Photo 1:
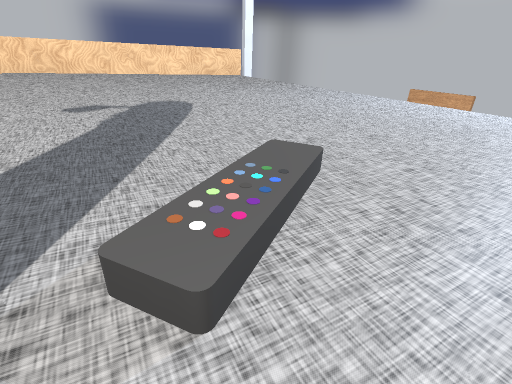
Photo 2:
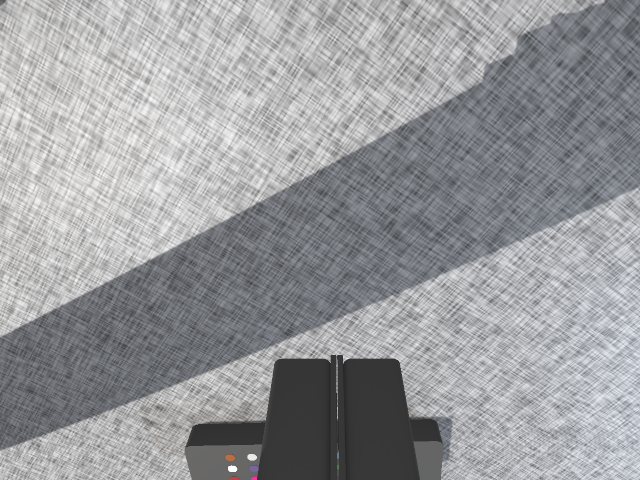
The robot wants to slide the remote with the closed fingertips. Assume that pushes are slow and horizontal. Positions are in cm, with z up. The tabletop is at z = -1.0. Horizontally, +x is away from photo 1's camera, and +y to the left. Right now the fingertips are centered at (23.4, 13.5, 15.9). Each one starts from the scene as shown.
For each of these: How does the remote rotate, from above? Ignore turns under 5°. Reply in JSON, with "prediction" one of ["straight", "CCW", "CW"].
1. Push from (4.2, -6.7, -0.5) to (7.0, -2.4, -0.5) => {"prediction": "CW"}
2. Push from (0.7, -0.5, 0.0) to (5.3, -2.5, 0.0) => {"prediction": "straight"}
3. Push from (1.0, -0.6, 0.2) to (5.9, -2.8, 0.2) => {"prediction": "straight"}
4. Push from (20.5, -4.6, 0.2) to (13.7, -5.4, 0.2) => {"prediction": "CW"}
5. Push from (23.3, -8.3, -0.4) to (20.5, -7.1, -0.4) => {"prediction": "straight"}
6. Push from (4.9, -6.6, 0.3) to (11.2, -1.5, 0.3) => {"prediction": "CW"}
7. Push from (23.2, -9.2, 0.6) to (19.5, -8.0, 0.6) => {"prediction": "straight"}
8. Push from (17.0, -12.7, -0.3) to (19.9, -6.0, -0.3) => {"prediction": "CCW"}
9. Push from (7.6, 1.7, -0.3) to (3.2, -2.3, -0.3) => {"prediction": "CCW"}
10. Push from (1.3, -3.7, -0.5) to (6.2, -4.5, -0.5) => {"prediction": "straight"}
